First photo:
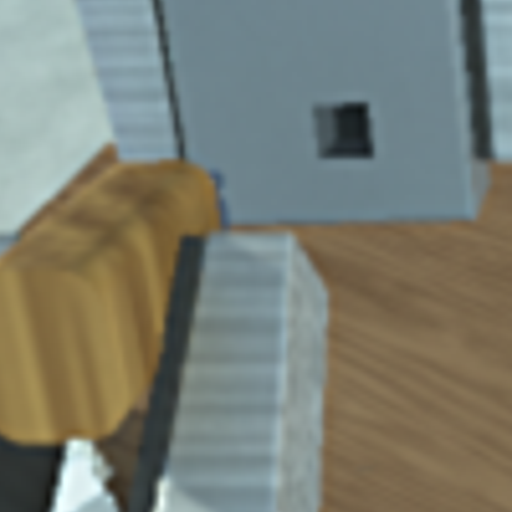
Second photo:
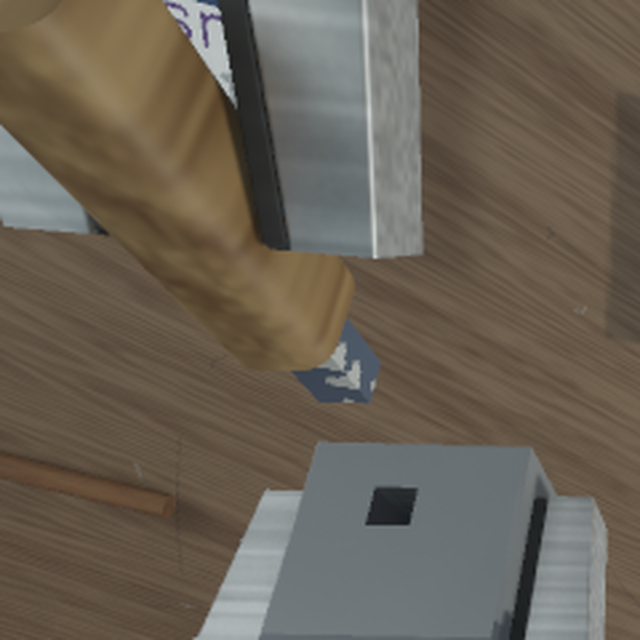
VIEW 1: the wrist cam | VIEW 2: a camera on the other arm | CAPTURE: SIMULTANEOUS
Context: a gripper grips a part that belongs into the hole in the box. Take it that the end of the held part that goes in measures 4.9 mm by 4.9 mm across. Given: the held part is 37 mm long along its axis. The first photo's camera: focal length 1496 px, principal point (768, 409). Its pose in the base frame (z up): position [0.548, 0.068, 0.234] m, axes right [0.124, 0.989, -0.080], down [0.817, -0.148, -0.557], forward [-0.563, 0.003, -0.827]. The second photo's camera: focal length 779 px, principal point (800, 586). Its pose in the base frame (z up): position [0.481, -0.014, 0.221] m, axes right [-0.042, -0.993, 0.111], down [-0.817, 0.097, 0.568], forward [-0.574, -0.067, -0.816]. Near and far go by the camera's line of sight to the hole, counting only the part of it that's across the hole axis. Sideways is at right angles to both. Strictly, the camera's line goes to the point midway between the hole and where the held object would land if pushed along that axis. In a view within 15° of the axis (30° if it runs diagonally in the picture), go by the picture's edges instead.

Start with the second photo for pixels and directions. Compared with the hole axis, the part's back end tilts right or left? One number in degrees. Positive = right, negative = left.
-0.8
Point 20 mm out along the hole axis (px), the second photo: (305, 413)
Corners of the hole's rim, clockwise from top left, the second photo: (375, 486), (418, 487), (409, 525), (365, 524)
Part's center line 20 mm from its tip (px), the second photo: (213, 217)
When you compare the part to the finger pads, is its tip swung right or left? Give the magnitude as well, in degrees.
5.7 degrees right
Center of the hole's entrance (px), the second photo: (392, 506)
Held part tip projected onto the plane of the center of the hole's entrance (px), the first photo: (268, 132)
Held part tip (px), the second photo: (351, 383)
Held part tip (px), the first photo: (197, 200)
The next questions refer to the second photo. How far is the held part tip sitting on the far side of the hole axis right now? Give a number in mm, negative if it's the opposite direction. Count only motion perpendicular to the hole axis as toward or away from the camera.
-5.2
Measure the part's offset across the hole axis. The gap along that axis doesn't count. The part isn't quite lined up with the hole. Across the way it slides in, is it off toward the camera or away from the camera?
toward
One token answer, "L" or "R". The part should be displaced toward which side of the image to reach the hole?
L
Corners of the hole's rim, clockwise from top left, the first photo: (311, 104), (368, 103), (374, 157), (318, 159)
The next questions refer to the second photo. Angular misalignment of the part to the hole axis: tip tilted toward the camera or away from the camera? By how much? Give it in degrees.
0.8 degrees toward
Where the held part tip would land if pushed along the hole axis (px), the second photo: (450, 507)
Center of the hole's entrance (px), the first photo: (343, 131)
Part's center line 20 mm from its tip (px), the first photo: (124, 273)
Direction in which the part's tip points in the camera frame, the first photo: [-0.08, -0.40, 0.91]
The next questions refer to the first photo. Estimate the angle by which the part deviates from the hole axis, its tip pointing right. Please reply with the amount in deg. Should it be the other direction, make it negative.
-1.1
